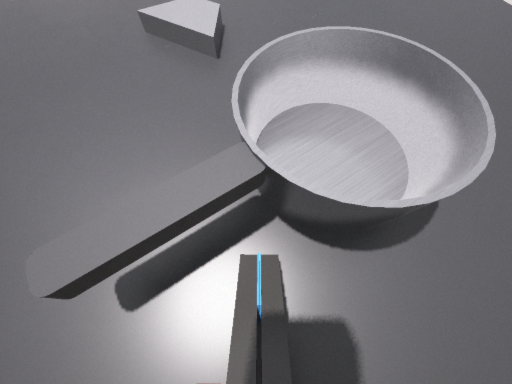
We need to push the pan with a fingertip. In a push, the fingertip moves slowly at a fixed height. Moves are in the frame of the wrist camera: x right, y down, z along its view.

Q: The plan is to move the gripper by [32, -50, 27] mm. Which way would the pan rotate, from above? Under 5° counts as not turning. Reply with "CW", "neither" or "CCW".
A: neither

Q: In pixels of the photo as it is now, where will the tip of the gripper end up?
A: [302, 182]

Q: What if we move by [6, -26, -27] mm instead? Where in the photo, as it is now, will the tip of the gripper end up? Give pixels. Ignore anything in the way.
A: [271, 226]
